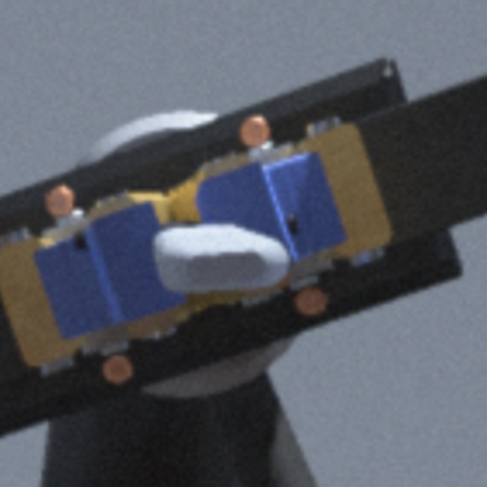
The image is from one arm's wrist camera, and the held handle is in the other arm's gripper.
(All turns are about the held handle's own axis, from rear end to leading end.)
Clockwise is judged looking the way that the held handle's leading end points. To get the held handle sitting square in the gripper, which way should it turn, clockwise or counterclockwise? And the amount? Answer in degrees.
16° clockwise
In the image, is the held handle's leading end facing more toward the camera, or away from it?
Toward
